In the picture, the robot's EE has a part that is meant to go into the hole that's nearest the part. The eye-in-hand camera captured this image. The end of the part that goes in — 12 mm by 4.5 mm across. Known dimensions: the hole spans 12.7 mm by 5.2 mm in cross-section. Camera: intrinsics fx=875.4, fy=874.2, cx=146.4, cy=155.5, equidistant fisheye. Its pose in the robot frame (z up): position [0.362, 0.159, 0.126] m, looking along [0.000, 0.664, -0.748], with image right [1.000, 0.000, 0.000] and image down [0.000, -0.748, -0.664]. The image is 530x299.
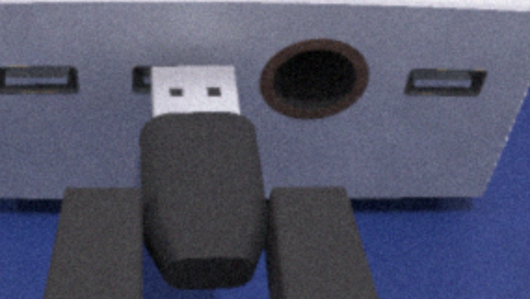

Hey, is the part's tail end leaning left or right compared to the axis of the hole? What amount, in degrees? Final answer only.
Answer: 1° right

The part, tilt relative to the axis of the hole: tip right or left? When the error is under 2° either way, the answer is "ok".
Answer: ok

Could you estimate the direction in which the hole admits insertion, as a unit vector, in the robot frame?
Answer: [0.00, 1.00, 0.00]

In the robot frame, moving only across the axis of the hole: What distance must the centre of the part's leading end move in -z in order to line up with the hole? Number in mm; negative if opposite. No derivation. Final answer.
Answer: 4.0

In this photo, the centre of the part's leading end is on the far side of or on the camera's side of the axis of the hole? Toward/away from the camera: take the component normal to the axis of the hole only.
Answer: Camera's side

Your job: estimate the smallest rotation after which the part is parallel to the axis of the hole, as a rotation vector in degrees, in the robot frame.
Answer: [0, 0, -1]

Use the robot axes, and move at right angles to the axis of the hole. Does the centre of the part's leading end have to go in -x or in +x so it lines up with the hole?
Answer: -x

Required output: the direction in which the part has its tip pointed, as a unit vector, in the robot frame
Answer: [-0.02, 1.00, -0.01]

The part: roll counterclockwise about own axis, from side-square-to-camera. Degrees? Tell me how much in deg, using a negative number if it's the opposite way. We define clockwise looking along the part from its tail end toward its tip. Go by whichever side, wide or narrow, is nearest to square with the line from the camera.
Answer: -6
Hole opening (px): (175, 79)
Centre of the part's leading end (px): (192, 76)
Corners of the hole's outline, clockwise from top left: (133, 67), (217, 67), (216, 92), (134, 91)
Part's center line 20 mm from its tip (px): (201, 179)
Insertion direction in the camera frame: [0.00, -0.75, 0.66]
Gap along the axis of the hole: 3.5 mm
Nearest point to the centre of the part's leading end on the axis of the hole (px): (176, 95)
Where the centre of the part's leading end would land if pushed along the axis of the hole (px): (191, 60)
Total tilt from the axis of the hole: 1°
